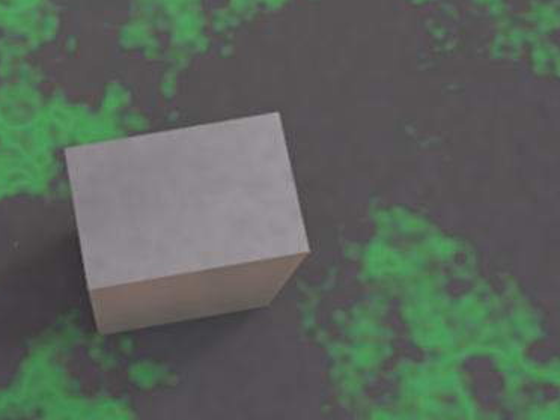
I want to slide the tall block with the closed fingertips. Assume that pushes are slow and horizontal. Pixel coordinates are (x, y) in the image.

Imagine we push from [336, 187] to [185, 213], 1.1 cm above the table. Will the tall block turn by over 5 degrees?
Yes
